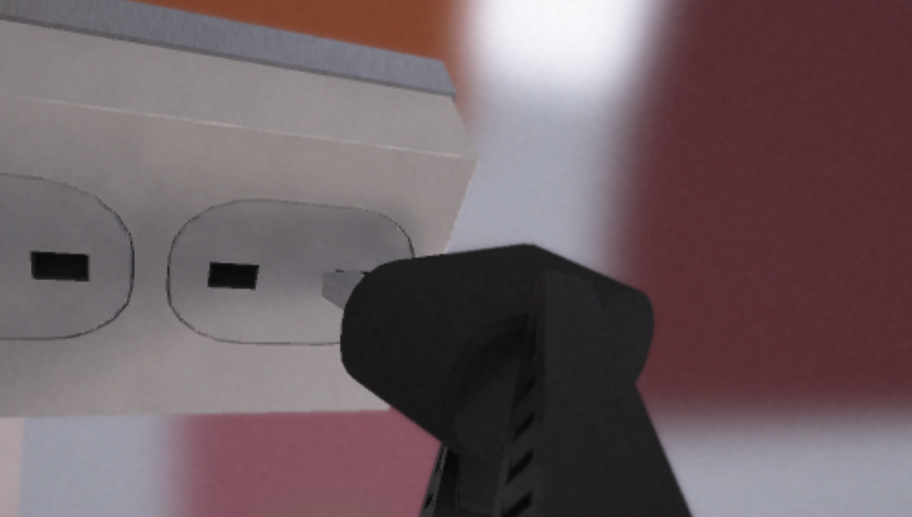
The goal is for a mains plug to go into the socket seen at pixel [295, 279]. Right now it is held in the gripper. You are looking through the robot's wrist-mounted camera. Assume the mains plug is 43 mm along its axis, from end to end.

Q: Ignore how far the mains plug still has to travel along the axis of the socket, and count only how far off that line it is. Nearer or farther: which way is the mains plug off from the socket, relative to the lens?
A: Nearer
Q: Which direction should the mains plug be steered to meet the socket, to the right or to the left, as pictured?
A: It should be steered to the left.
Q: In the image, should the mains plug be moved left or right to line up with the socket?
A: Left
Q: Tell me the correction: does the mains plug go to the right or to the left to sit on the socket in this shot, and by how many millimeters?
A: To the left, 17 millimeters
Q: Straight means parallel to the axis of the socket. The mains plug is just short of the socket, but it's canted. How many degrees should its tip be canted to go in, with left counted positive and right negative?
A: -26.8°
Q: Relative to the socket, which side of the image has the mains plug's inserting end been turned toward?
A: Left
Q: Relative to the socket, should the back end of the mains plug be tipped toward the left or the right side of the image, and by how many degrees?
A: Toward the left side, 26.8 degrees
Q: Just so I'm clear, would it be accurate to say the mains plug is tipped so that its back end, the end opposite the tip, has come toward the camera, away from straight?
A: Yes
